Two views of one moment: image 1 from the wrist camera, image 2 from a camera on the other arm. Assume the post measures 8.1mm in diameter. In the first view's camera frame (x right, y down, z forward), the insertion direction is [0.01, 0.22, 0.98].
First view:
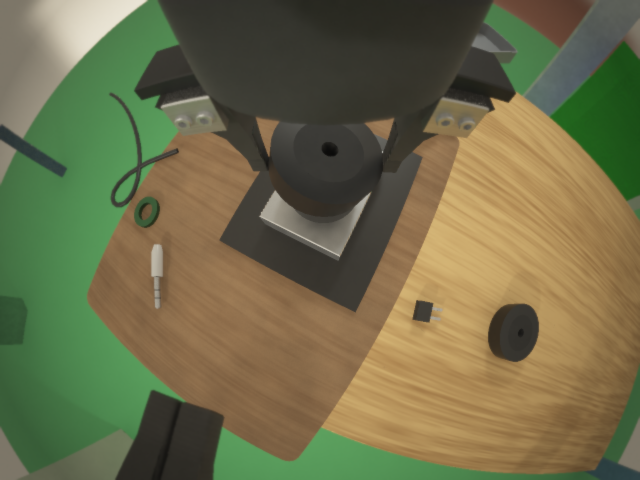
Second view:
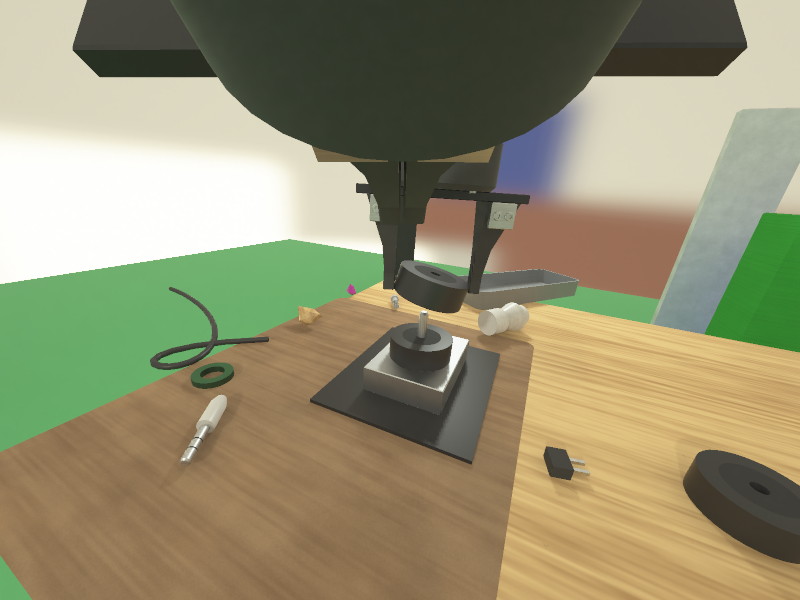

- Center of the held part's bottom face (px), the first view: [320, 168]
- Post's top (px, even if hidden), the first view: [323, 161]
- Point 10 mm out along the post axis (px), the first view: [323, 153]
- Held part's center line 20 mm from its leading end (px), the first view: [329, 149]
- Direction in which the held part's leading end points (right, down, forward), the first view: [-0.23, 0.20, 0.95]
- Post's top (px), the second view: [424, 311]
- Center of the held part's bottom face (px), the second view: [426, 297]
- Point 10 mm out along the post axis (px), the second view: [425, 300]
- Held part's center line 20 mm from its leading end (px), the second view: [435, 274]
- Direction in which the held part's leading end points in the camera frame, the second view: [-0.30, 0.88, 0.36]
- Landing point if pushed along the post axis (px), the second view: [424, 318]
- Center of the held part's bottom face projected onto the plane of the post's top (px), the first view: [320, 182]
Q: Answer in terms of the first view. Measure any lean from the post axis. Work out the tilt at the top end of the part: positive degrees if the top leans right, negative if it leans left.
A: +14°
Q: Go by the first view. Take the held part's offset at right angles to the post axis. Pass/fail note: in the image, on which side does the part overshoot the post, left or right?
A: Left
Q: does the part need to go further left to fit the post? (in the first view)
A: no
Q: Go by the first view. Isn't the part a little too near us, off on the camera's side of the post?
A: Yes
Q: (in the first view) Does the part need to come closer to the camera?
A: No.
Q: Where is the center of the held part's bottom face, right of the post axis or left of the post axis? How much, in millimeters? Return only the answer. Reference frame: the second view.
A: Right, 0.8 mm
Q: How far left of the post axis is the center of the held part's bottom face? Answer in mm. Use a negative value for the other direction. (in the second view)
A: -0.8
